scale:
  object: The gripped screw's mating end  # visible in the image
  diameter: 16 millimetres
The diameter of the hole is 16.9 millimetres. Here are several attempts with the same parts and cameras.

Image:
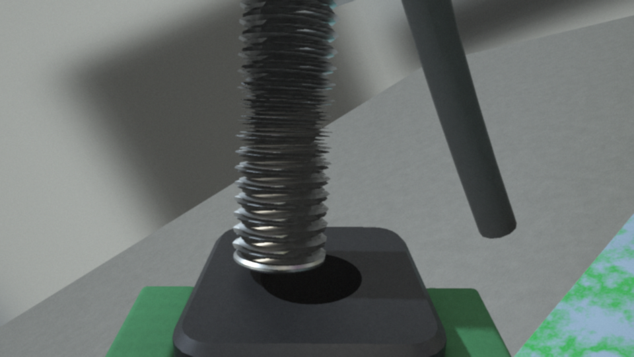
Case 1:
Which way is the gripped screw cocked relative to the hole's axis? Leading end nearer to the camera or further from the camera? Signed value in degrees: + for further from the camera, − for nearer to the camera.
-10

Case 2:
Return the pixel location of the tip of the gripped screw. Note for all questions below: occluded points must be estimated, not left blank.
(279, 259)

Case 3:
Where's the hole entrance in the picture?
(311, 276)

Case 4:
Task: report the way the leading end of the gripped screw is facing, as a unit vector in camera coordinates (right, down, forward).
[-0.05, 0.99, 0.13]

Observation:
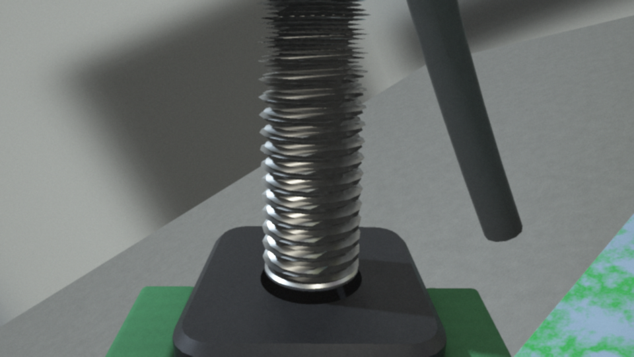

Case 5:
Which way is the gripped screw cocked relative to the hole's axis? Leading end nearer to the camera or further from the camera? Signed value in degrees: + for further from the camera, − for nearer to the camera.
0

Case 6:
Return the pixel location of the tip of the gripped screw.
(311, 268)

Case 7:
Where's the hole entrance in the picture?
(311, 276)

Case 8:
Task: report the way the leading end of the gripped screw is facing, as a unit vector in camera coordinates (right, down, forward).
[-0.01, 0.96, 0.30]
